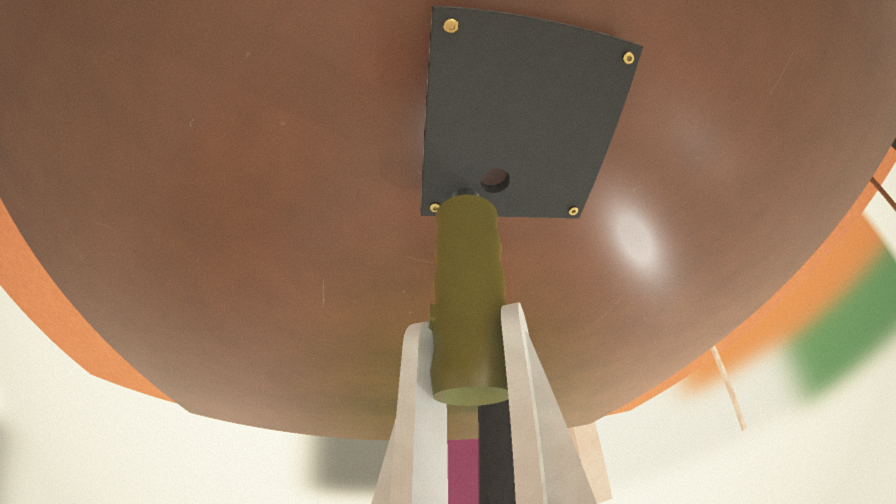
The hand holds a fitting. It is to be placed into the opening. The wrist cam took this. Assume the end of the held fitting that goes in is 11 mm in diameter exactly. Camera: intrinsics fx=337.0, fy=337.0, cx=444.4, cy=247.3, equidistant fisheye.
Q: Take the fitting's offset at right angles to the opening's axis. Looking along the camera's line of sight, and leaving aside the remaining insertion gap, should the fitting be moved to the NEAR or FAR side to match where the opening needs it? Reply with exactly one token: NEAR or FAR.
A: NEAR

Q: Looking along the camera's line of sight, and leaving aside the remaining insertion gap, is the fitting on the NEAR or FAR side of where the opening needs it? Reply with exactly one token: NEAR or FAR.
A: FAR

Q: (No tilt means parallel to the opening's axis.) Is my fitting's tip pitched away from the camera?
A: No.

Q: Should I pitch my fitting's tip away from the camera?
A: Yes.

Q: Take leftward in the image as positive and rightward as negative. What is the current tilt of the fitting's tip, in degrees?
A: -6°

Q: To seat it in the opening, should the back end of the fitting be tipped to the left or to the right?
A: right

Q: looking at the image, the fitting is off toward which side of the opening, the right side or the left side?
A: the left side

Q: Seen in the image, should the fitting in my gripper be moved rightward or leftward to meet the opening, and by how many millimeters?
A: Rightward, 13 mm
